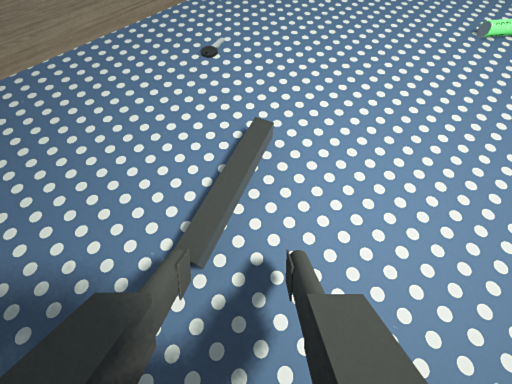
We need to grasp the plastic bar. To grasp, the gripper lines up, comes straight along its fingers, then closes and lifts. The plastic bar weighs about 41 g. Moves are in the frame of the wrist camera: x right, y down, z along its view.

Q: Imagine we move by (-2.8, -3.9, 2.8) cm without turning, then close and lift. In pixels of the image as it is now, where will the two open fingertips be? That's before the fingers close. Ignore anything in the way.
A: (162, 196) and (240, 196)

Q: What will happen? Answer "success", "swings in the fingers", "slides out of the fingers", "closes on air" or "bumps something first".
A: slides out of the fingers

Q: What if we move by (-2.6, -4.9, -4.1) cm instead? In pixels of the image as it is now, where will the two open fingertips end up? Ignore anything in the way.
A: (90, 174) and (232, 175)
